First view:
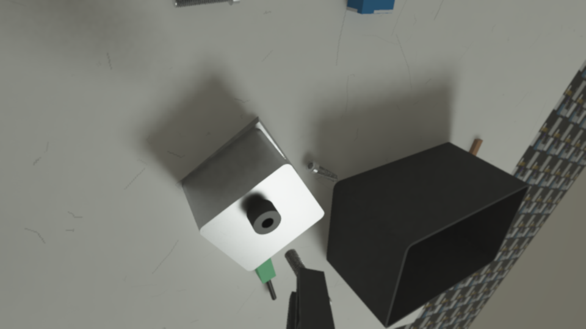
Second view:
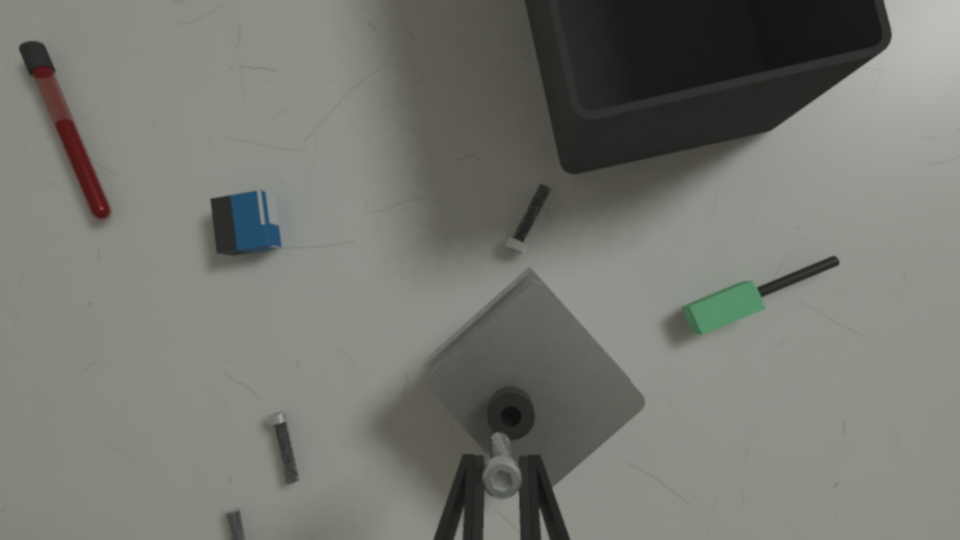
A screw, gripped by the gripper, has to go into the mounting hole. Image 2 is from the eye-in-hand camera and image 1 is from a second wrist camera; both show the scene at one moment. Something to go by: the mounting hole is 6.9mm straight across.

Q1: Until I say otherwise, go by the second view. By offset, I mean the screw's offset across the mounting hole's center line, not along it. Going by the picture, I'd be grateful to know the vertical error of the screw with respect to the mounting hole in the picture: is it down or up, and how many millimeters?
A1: Down, 0.8 mm

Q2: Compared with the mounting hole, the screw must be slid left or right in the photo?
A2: Right
